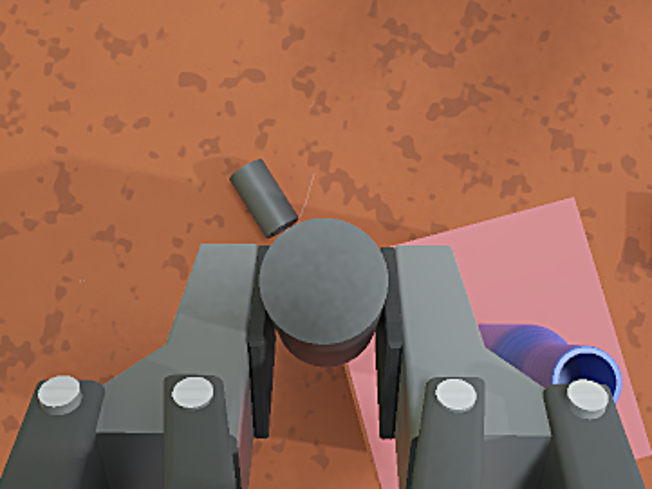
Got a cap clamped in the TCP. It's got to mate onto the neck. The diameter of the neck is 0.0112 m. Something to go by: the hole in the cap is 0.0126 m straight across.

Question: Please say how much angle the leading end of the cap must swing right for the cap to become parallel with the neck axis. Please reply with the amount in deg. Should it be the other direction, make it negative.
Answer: -1
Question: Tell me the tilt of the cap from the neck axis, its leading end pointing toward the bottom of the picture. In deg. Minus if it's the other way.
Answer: 8
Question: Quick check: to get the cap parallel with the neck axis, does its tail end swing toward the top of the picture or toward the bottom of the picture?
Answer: Down
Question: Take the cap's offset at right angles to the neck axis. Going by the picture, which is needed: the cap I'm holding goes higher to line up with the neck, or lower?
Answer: lower
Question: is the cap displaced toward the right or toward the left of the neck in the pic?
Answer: toward the left
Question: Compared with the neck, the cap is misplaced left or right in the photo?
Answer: Left
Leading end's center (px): (326, 316)
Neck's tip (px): (587, 381)
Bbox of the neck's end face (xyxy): [552, 346, 622, 417]
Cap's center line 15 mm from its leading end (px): (325, 299)
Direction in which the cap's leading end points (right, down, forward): [0.00, 0.25, 0.97]
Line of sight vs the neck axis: 18°
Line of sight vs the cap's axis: 9°
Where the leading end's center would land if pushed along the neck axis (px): (326, 316)
